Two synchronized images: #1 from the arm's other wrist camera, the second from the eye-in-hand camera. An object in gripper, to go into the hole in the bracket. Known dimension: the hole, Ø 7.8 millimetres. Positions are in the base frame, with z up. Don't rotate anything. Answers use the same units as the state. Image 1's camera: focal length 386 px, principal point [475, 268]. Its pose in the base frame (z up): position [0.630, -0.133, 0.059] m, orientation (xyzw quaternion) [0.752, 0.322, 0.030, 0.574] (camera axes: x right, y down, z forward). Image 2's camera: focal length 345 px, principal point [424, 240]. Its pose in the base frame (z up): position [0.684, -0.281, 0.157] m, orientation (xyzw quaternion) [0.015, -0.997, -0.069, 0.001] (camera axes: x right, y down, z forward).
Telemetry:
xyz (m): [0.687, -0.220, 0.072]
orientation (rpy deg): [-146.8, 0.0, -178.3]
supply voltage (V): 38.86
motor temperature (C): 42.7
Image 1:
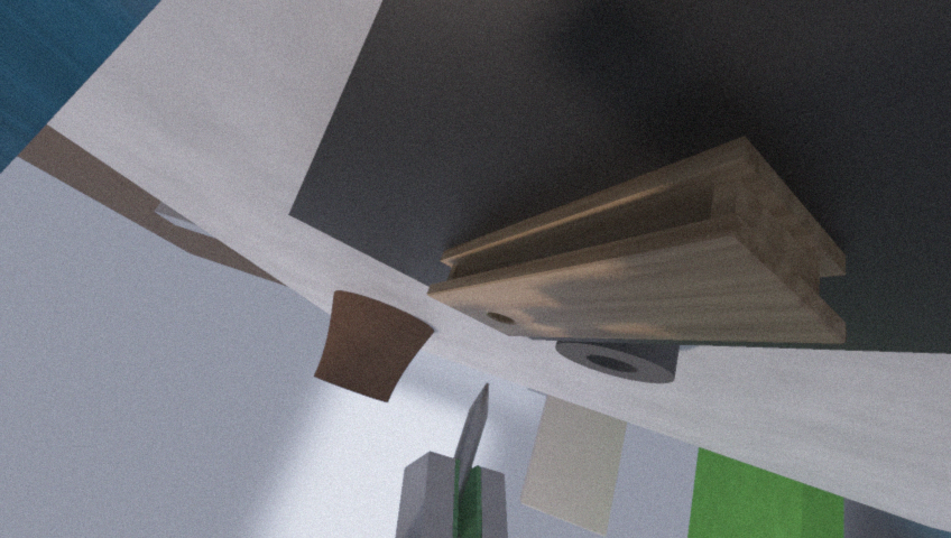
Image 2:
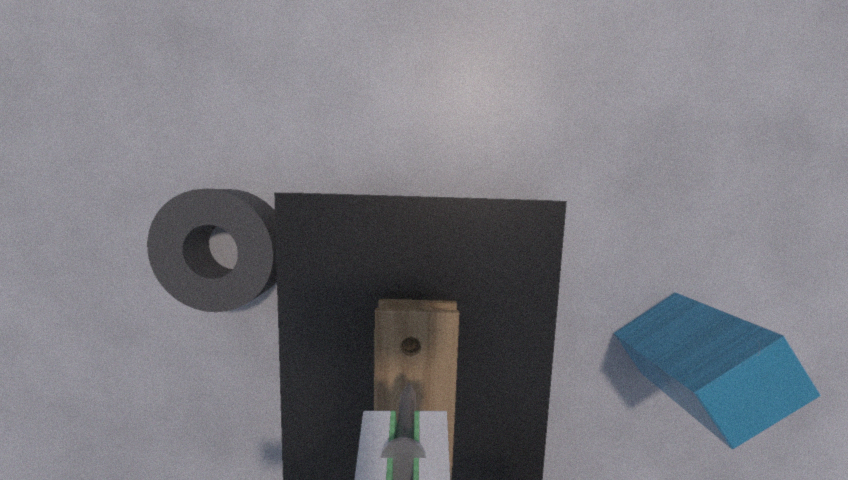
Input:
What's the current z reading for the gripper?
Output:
0.072

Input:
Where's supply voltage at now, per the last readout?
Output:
38.86 V

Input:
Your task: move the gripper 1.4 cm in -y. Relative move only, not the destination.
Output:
[0.000, -0.014, 0.000]
